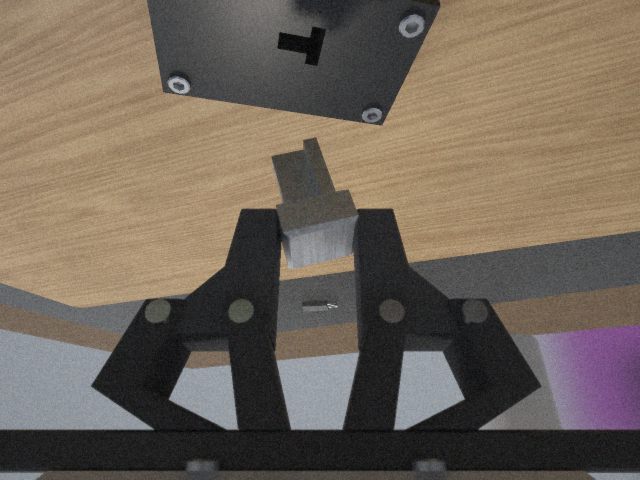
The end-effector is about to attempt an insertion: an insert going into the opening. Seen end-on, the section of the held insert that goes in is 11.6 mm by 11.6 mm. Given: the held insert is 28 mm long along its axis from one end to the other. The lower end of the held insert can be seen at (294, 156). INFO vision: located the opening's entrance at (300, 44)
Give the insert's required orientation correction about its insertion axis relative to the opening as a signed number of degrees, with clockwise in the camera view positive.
11°
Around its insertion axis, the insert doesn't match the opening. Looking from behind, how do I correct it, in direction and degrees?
Clockwise by 11°
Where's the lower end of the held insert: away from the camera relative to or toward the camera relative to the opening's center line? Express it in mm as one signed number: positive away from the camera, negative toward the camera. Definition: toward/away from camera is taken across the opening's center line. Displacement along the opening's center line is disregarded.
8.5
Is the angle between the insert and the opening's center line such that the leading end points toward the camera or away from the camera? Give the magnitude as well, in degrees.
5° away
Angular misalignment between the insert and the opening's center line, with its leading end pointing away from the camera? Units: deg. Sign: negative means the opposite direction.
5
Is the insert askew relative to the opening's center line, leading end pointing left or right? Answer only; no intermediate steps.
left
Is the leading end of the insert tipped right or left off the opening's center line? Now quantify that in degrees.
15° left
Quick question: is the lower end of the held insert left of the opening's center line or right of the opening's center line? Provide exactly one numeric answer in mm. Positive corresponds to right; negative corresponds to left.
-0.4
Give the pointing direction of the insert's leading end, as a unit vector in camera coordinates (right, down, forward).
[-0.26, -0.83, 0.49]
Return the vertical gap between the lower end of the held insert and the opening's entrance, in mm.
31.6
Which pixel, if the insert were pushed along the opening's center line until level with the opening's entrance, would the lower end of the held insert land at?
(297, 69)
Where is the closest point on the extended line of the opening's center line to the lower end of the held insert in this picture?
(296, 134)
